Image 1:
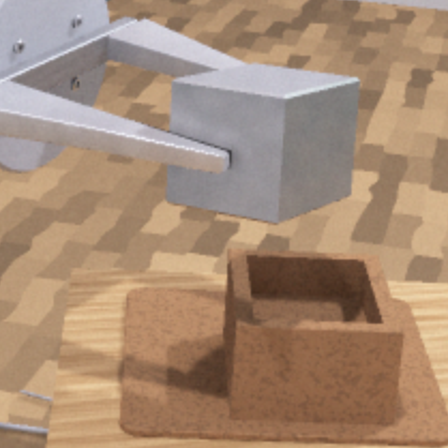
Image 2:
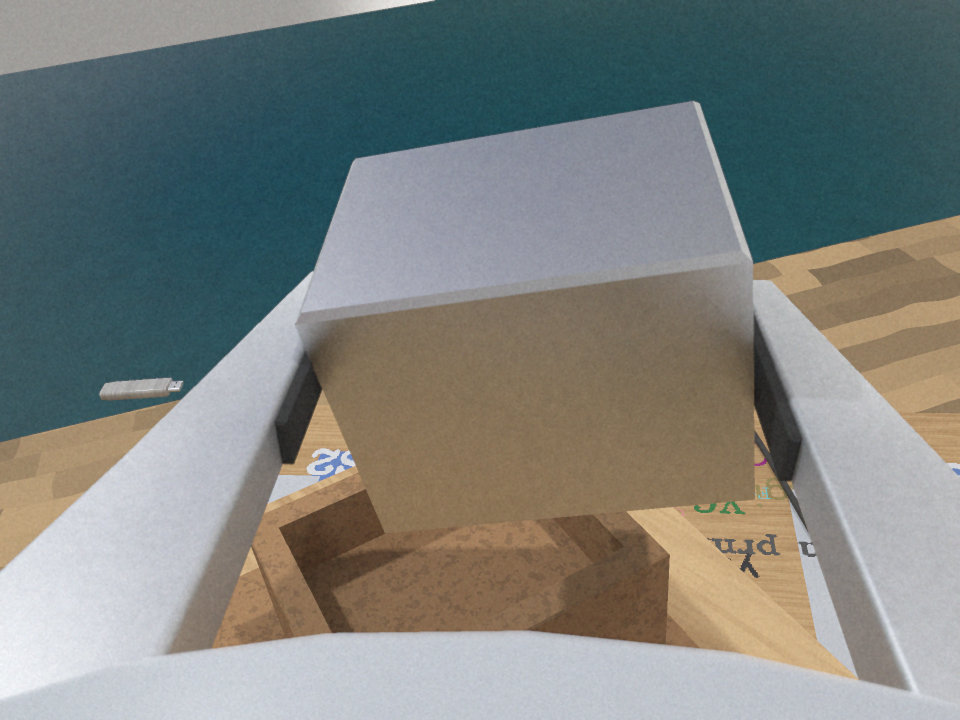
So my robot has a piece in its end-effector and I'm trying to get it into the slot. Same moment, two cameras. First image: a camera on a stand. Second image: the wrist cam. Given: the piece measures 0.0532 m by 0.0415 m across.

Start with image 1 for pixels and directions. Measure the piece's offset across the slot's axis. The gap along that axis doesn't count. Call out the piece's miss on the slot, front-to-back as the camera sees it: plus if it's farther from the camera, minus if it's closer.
-17.7 mm

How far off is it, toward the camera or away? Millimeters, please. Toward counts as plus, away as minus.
+17.7 mm

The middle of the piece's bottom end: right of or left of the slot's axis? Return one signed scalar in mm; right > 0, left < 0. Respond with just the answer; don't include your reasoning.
-19.9

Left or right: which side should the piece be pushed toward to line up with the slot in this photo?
right

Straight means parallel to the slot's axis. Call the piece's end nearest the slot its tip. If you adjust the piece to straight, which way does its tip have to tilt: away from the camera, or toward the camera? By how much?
Away from the camera, 7 degrees

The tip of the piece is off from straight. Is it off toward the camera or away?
toward

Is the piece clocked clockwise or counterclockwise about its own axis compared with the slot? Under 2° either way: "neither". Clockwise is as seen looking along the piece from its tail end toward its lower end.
clockwise

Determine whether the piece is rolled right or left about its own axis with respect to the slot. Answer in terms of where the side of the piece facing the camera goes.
left

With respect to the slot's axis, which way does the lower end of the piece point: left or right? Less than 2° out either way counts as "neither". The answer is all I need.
neither

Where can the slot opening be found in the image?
(311, 287)

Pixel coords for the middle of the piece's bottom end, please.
(260, 200)

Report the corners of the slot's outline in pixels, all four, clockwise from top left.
(245, 255), (363, 260), (383, 323), (254, 318)

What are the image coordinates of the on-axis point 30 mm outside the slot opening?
(318, 208)

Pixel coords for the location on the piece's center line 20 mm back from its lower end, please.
(264, 142)

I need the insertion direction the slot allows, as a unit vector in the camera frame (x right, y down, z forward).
[-0.07, 0.94, 0.34]

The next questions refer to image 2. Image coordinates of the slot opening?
(444, 536)

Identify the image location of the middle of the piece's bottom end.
(561, 420)

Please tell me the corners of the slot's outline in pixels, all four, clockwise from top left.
(278, 527), (508, 425), (624, 546), (359, 687)

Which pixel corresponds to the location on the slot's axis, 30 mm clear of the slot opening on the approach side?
(424, 422)

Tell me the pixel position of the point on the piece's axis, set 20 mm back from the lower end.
(541, 324)

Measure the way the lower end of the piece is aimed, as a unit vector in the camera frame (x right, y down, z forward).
[0.20, 0.75, 0.62]

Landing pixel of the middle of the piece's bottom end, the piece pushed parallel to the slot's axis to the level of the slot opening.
(570, 573)

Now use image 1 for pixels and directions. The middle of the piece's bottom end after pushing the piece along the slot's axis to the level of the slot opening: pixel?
(253, 303)

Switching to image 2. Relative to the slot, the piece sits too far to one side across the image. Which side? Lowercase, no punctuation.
right

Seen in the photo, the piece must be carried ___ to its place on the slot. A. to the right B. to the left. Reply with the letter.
B
